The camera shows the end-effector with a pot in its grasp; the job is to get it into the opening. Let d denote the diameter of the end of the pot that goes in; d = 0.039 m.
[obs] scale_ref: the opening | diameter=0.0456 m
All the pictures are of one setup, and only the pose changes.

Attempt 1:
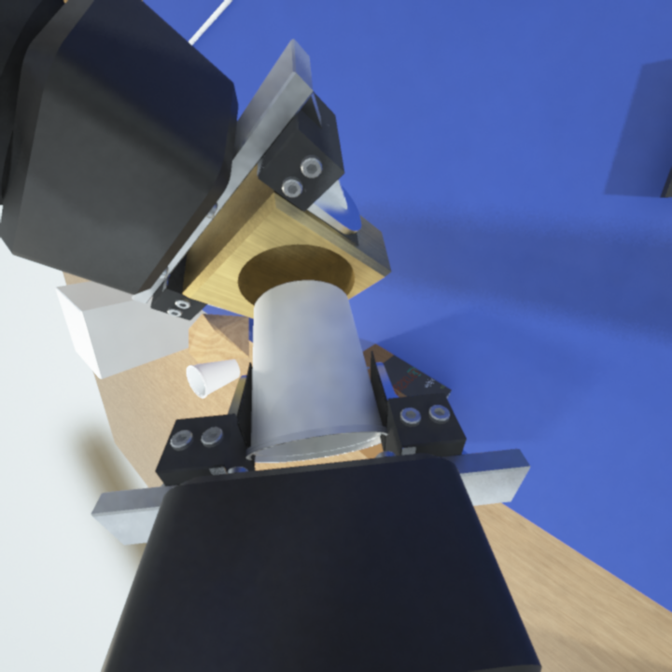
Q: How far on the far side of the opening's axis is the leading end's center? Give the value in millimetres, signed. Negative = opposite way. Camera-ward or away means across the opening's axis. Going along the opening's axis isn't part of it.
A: 9
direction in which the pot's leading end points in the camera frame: [-0.15, -0.88, 0.46]
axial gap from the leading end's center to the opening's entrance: 6 mm

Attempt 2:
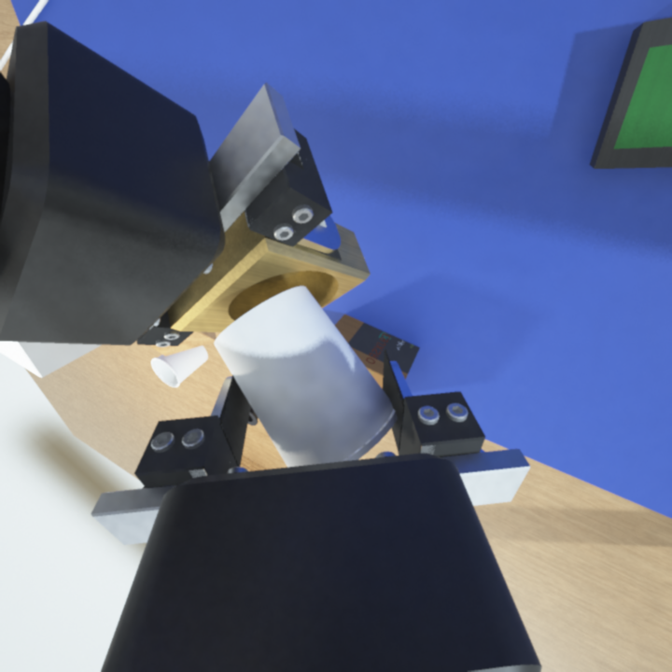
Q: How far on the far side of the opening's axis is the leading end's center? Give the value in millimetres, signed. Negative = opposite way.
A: -9
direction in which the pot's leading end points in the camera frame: [-0.56, -0.83, 0.00]
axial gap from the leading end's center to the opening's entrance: 7 mm

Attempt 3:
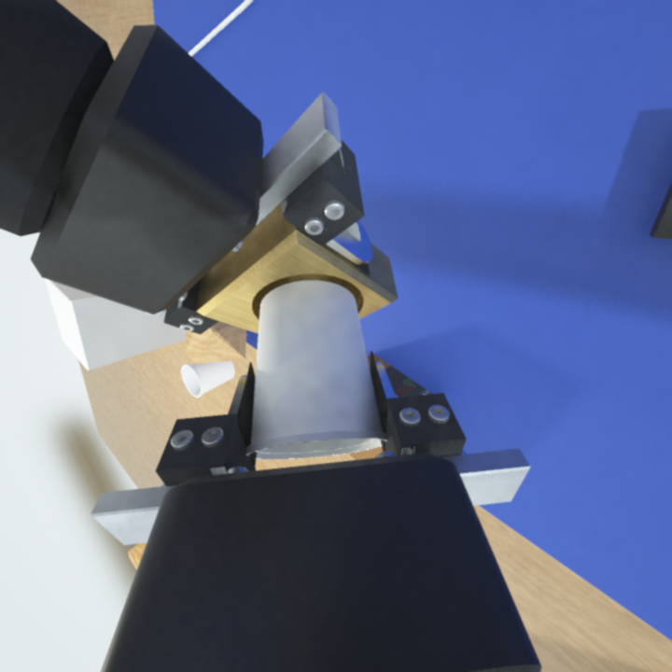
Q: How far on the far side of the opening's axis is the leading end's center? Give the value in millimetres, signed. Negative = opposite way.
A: 0
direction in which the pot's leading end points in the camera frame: [-0.10, -0.89, 0.44]
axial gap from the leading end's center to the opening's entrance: 0 mm

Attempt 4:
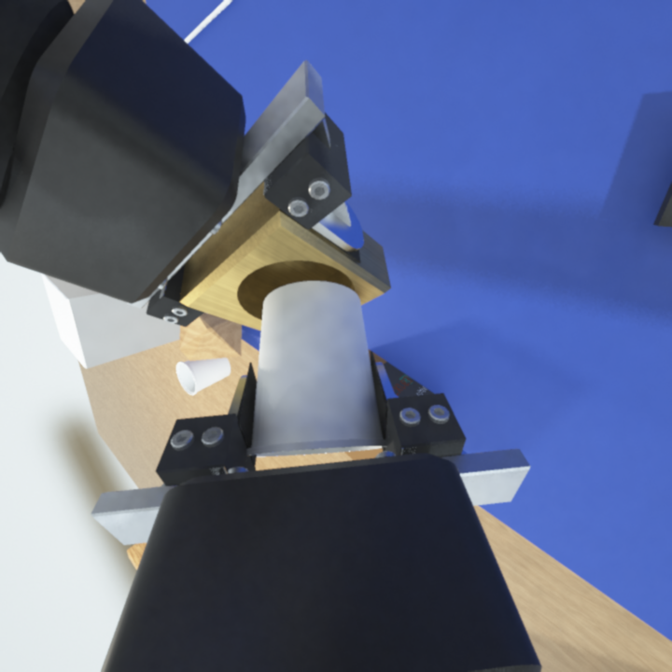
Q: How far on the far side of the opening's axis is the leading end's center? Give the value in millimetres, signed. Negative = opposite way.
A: 4
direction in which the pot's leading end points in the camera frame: [-0.06, -0.93, 0.37]
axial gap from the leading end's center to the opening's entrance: 2 mm
